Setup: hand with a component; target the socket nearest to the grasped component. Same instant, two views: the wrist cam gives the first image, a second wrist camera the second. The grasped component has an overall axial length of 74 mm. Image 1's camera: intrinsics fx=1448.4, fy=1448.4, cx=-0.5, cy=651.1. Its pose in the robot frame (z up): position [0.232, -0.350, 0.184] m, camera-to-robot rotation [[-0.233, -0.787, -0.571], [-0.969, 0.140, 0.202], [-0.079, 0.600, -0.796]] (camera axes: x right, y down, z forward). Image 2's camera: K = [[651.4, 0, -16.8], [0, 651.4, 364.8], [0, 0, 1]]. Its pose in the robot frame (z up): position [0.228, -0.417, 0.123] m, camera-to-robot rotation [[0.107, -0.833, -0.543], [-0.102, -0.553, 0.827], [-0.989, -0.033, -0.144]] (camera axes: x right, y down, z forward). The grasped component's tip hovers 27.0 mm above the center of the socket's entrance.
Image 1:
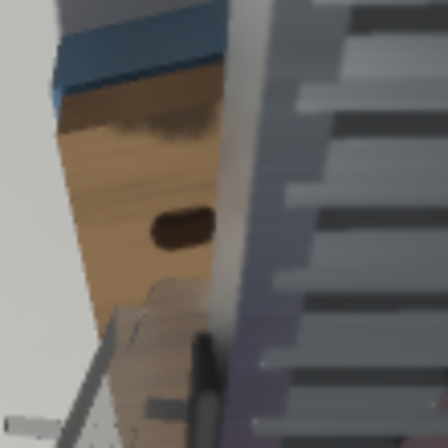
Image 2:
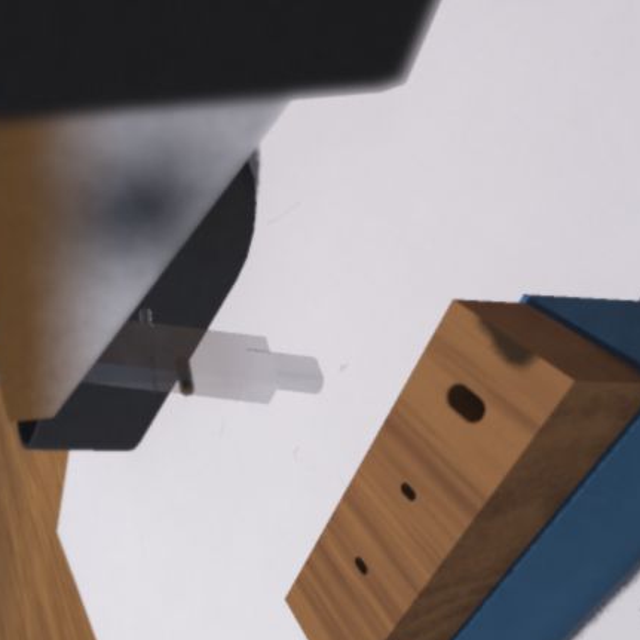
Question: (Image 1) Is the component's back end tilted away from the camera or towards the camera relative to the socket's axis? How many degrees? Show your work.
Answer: Tip at [186, 295]
20 mm back along its center line: [144, 411]
If it were straight, that would be at [192, 400]
The difference has a component of 9.5 px away from the camera
At about 11.61 px/mm, that's 9.5 / 11.61 = 0.8 mm
Its back end leans asin(0.8 / 20) = 2° that way, so its tip points towards the camera
Answer: 2° away
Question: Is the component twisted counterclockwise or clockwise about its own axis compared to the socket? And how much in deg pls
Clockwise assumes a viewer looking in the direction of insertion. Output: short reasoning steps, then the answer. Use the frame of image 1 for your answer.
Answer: Across its tip, its midline runs from [151, 292] to [221, 298]
Matched to the socket, that would run from [151, 299] to [221, 291]
So it's rolled about 12° clockwise
Answer: 12° clockwise
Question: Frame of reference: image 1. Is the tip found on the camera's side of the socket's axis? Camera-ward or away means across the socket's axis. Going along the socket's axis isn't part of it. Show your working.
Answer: Image 1: tip at [186, 295], socket at [185, 228]
Image 2: tip at [315, 375], socket at [464, 402]
Let g be the gap along the axis, d the offset away from image 1's camera, and s the offset to the right in image 1
s ≈ -0.3 mm
In image 1 it looks 5.7 mm out along the axis: 0.35 g + 0.93 d = 5.7
In image 2 it looks 17.4 mm out along the axis: 0.71 g + 0.46 d - 0.53 s = 17.4
Solving: g = 26.9 mm, d = -4.0 mm
Answer: Yes
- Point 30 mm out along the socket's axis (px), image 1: [193, 353]
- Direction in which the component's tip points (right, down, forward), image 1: [0.26, -0.63, 0.73]
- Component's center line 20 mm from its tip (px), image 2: [177, 359]
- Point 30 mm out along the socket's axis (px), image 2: [285, 397]
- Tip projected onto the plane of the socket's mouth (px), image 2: [479, 381]
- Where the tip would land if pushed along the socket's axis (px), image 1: [179, 189]
